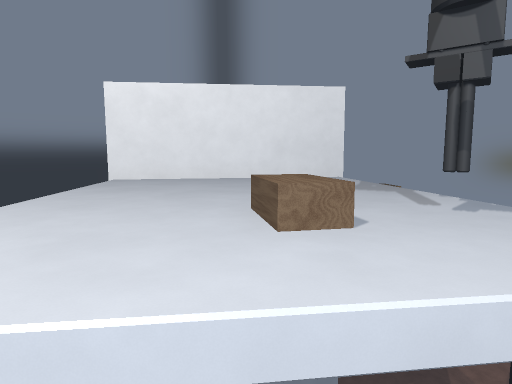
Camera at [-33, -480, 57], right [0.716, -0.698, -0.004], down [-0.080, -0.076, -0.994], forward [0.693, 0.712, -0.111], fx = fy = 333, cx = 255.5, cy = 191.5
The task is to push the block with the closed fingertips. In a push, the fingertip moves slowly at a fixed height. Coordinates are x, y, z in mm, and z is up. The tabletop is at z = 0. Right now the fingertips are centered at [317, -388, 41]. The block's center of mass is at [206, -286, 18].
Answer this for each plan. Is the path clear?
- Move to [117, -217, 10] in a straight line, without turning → No.
